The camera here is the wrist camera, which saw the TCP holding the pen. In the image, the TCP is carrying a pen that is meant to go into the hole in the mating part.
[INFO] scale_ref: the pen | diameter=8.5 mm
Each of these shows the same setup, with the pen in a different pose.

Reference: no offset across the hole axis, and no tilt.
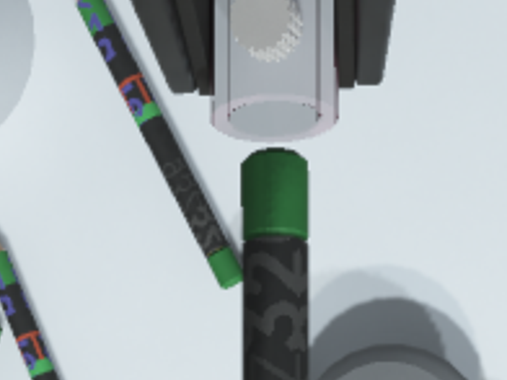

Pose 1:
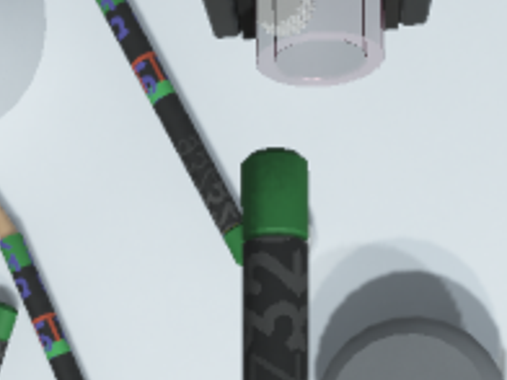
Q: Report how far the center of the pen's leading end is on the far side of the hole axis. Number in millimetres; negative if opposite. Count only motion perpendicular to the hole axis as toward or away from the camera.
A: -0.4

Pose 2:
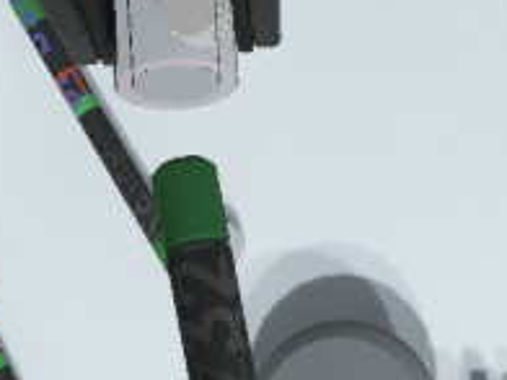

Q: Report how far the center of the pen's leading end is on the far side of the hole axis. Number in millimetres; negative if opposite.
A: -4.0

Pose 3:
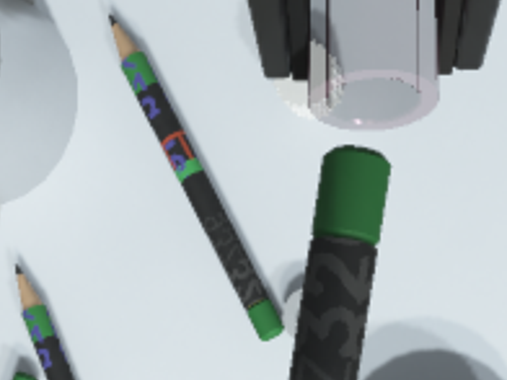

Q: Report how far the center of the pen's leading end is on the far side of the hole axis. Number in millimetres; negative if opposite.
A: -1.1
